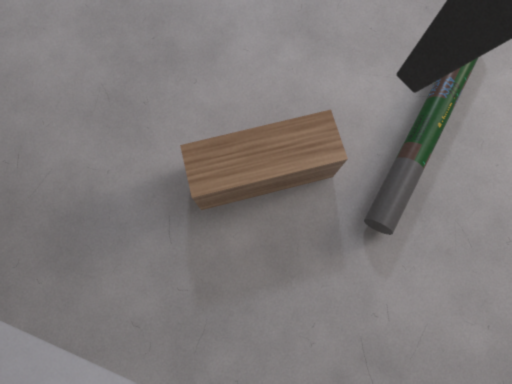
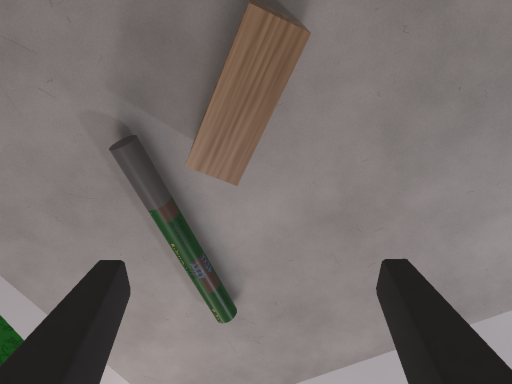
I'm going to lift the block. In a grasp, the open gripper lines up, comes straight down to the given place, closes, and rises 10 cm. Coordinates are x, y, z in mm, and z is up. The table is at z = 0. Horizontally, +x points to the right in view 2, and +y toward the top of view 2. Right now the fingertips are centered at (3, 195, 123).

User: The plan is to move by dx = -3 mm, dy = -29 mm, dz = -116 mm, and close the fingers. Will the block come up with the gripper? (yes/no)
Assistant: no

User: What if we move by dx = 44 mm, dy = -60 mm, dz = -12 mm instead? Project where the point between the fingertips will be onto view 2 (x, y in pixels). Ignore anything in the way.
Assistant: (372, 373)

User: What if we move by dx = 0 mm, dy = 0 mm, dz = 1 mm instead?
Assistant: (253, 278)

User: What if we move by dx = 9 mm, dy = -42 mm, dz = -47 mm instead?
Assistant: (275, 274)

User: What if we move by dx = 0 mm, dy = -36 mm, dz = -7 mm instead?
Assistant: (254, 343)
